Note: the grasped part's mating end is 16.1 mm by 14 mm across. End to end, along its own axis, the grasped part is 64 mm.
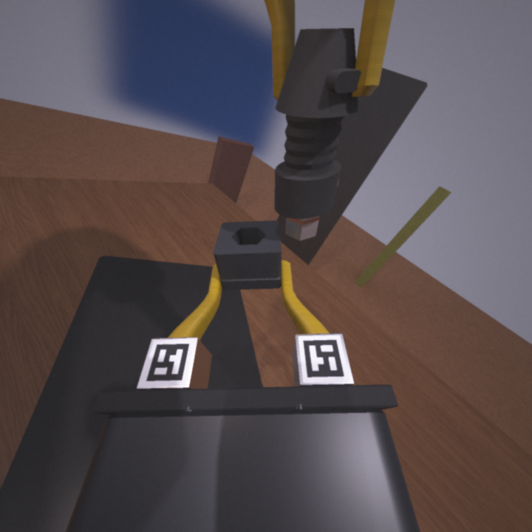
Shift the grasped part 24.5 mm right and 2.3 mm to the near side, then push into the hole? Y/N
No. That move goes the wrong way. Tilt the grasped part's back end 6 degrees to the far side, pivoting on its tip. Turn it 23 degrees clockwise, as seen from its back end. Shift the grasped part 24.5 mm left and 2.3 mm to the near side. Then guide it straight in.
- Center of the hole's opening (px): (248, 235)
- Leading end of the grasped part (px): (300, 230)
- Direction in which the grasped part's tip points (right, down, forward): [0.01, 0.67, 0.74]
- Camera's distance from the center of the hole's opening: 10.3 cm
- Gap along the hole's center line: 1.0 mm
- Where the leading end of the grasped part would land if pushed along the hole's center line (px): (300, 232)
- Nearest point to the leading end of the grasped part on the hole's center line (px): (248, 234)
